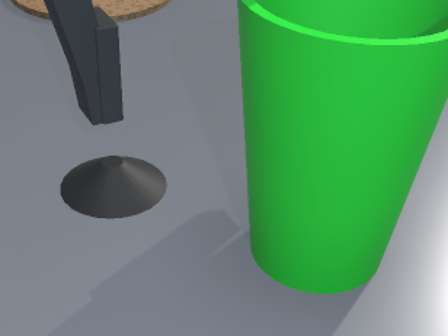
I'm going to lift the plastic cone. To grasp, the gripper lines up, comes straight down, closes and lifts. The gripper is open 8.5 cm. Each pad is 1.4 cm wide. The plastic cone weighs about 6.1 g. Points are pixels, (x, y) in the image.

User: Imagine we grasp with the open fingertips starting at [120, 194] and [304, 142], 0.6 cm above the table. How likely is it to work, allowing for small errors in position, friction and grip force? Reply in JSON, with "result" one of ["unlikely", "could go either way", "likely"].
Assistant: {"result": "unlikely"}
